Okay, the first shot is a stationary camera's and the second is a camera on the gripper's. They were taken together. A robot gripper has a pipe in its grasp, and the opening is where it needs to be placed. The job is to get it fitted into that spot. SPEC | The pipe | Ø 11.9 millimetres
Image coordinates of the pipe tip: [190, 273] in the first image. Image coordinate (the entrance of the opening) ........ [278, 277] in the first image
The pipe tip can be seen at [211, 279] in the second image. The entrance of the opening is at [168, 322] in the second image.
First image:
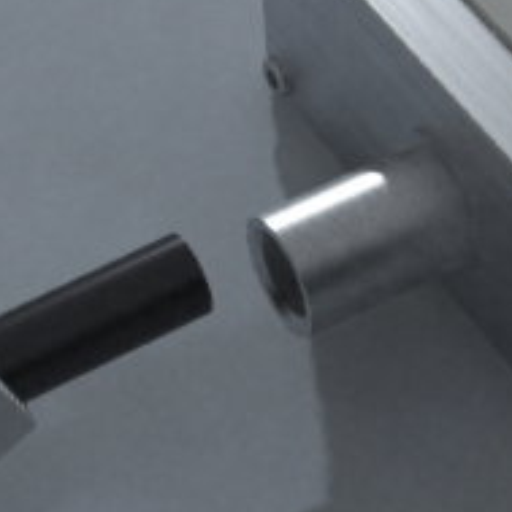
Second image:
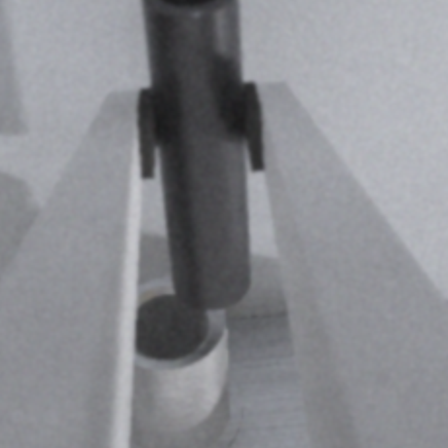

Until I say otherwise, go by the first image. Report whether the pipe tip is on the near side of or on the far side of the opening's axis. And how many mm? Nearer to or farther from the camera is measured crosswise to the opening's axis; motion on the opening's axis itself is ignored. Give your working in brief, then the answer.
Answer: The first image: tip at [190, 273], opening at [278, 277]
The second image: tip at [211, 279], opening at [168, 322]
Let g be the gap along the axis, d the offset away from the first image's camera, and s the offset downward in the first image
s ≈ -5.3 mm
In the first image it looks 10.5 mm out along the axis: 0.95 g + 0.3 d = 10.5
In the second image it looks 7.0 mm across the axis (right is positive): 0.67 d - 0.74 s = 7.0
Solving: g = 9.6 mm, d = 4.6 mm
Final answer: 4.6 mm to the far side
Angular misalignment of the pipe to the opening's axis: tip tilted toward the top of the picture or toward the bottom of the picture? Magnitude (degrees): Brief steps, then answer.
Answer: Tip at [190, 273]
20 mm back along its center line: [59, 336]
If it were straight, that would be at [58, 332]
The difference has a component of 3.5 px toward the bottom of the picture
At about 7.66 px/mm, that's 3.5 / 7.66 = 0.5 mm
Its back end leans asin(0.5 / 20) = 1° that way, so its tip points toward the top of the picture
Final answer: 1° up
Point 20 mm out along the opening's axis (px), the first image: [146, 337]
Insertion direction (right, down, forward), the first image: [0.89, -0.34, 0.31]
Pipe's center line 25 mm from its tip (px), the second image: [203, 162]
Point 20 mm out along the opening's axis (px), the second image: [160, 239]
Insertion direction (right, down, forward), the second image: [-0.05, 0.72, 0.69]
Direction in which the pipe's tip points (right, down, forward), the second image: [-0.04, 0.74, 0.67]
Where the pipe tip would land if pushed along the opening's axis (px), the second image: [214, 317]
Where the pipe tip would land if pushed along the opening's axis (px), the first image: [252, 245]
